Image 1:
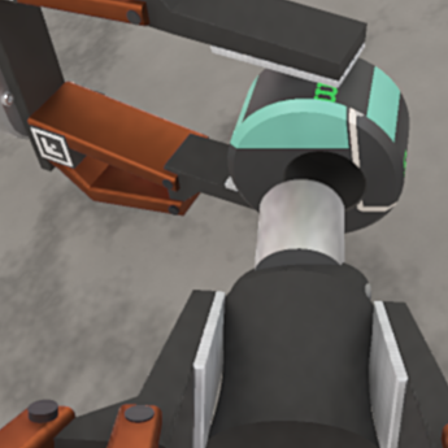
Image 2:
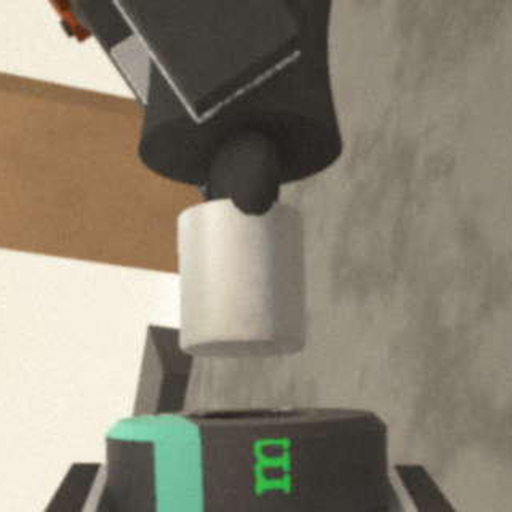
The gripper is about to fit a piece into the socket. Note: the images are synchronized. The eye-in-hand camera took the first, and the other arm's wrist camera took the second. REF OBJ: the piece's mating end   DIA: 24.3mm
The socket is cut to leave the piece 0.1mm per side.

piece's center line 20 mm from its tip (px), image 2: (241, 246)
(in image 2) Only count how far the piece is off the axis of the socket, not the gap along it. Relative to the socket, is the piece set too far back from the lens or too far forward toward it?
Too far forward toward the lens, 4.9 mm.
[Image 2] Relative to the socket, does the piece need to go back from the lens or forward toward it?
Back from the lens, 4.9 mm.
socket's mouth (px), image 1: (324, 183)
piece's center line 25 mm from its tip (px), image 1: (299, 276)
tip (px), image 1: (302, 208)
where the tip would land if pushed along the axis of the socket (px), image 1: (308, 178)
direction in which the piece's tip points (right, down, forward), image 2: [0.01, 1.00, -0.05]
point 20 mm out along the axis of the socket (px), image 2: (247, 312)
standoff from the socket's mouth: 12.7 mm
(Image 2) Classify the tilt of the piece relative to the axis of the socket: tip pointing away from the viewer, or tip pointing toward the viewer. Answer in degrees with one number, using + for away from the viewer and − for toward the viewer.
-8
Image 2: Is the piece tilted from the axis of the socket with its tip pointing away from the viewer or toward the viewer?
toward
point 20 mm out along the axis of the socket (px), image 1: (314, 231)
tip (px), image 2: (243, 349)
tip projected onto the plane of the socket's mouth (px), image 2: (245, 415)
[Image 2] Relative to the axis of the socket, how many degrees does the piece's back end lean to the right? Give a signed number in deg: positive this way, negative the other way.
1
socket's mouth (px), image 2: (250, 414)
